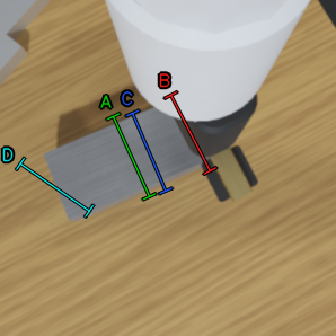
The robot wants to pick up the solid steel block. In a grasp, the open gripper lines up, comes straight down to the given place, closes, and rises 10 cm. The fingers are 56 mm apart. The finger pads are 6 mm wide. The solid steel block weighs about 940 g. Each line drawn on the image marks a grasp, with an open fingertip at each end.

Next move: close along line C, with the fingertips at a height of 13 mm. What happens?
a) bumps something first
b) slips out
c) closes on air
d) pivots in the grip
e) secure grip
e
